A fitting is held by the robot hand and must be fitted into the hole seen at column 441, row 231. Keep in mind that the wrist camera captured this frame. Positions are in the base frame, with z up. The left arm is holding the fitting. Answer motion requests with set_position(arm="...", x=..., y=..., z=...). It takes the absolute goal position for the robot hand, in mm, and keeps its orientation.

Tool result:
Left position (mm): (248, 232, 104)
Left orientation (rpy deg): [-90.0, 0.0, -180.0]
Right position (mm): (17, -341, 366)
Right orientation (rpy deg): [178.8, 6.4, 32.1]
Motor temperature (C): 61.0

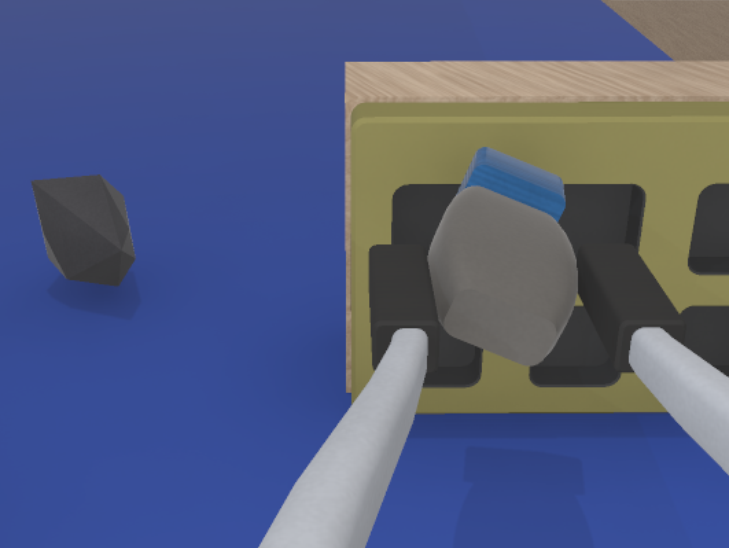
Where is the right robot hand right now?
(17, -341, 366)
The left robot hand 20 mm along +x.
set_position(arm="left", x=268, y=232, z=104)
